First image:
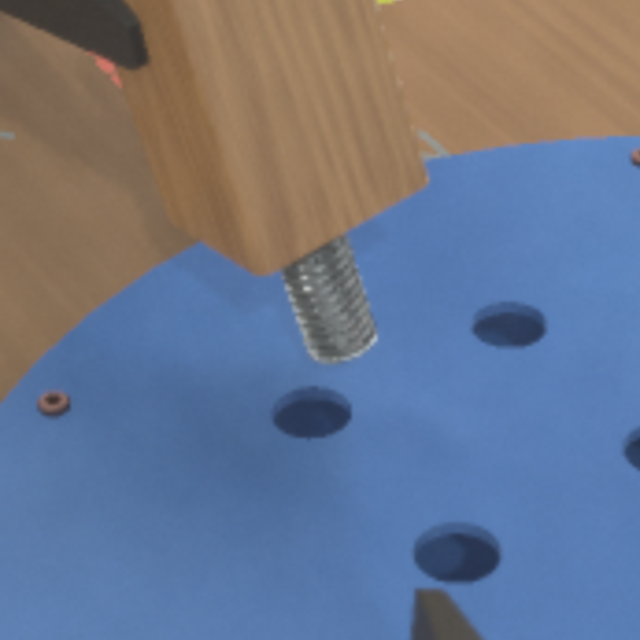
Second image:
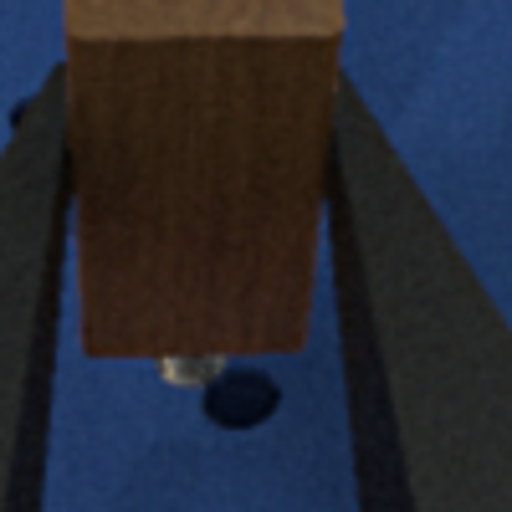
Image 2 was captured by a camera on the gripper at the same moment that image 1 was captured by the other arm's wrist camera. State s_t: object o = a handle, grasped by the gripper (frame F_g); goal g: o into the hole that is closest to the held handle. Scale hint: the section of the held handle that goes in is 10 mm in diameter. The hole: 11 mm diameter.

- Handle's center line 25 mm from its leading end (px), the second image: [194, 246]
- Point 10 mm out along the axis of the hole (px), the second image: [231, 346]
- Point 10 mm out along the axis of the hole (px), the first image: [308, 354]
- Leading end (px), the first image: [343, 344]
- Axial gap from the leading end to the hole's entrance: 9.2 mm
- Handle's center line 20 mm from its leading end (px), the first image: [301, 217]
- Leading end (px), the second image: [190, 355]
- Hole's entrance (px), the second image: [240, 397]
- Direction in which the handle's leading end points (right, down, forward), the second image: [-0.07, 0.72, 0.69]
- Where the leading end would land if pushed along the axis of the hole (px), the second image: [199, 401]
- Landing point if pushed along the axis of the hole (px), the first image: [345, 397]

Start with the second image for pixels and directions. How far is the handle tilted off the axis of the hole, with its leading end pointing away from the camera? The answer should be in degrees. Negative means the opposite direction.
13

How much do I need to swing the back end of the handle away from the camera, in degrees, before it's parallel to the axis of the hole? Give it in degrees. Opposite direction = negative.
13
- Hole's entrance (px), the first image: [311, 412]
